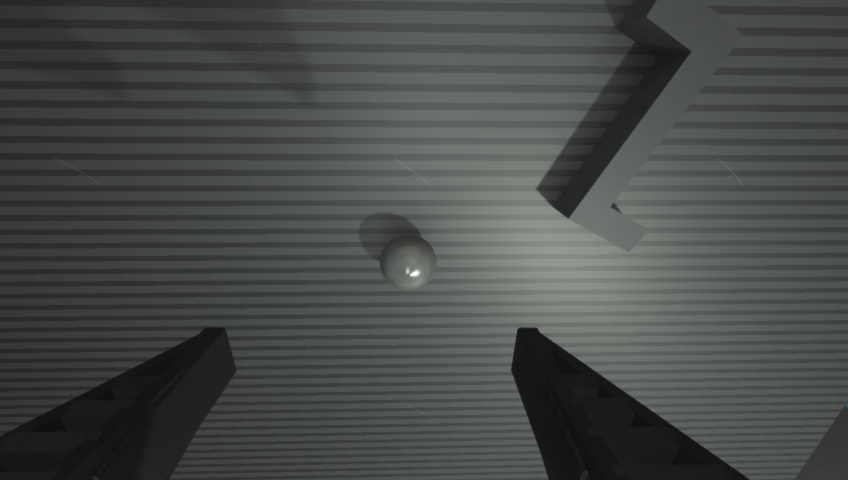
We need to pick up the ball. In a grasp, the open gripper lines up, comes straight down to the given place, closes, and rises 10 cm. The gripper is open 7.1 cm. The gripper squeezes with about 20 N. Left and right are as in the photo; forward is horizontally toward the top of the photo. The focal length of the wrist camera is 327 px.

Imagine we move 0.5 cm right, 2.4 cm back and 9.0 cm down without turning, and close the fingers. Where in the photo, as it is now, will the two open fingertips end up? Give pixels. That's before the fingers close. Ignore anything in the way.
[339, 269] and [472, 269]

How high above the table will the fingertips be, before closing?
3.0 cm

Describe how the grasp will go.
It slips out of the fingers as they lift.

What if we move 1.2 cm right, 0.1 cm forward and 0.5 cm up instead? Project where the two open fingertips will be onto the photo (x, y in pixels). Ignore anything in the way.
[270, 359] and [567, 358]

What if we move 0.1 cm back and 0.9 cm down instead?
[250, 329] and [504, 329]

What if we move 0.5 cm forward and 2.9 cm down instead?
[274, 276] and [491, 277]

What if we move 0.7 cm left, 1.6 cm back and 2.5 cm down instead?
[259, 337] and [468, 337]

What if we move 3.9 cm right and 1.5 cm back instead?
[391, 391] and [649, 390]

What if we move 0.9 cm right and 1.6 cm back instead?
[279, 396] and [539, 395]

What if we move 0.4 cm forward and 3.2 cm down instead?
[278, 273] and [489, 274]
